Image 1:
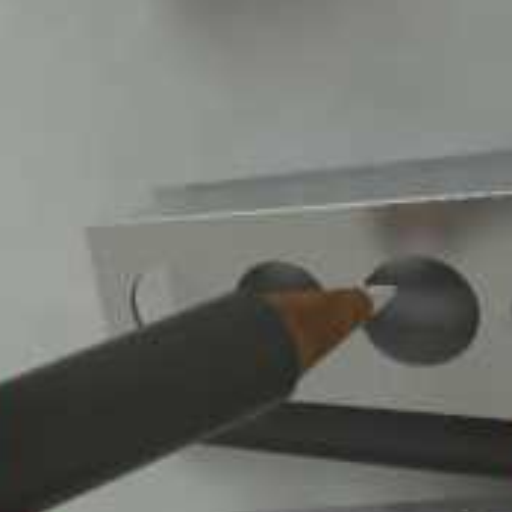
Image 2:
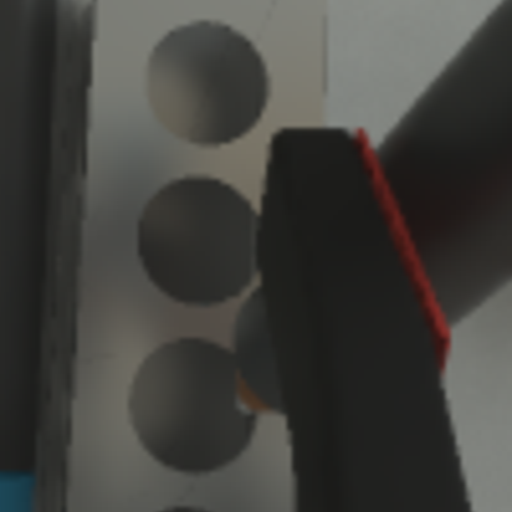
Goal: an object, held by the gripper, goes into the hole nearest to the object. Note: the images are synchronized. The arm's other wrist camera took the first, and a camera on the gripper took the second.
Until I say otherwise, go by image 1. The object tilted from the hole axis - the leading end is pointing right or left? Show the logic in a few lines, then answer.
Leading end at (391, 290)
50 mm back along its center line: (135, 398)
If it were straight, that would be at (231, 430)
The difference has a component of 113.2 px left
At about 7.02 px/mm, that's 113.2 / 7.02 = 16.1 mm
Its back end leans asin(16.1 / 50) = 19° that way, so its leading end points right
=> Right

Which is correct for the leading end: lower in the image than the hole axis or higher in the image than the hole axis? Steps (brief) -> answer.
Leading end at (391, 290), hole at (416, 312)
Gap along the axis ≈ 5.9 mm
Pushed straight in, it lands at (406, 277)
Its miss has a component of 30.5 px up in the image
Scale that way ≈ 5.69 px/mm
Offset = 30.5 / 5.69 = 5.4 mm
=> Higher
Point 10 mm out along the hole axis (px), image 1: (391, 336)
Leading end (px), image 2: (243, 404)
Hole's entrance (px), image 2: (193, 405)
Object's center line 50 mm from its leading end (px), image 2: (354, 298)
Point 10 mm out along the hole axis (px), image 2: (207, 411)
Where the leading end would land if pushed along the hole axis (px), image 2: (234, 401)

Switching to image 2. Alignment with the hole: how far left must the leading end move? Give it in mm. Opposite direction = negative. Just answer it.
6.2

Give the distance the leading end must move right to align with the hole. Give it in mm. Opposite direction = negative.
-6.2
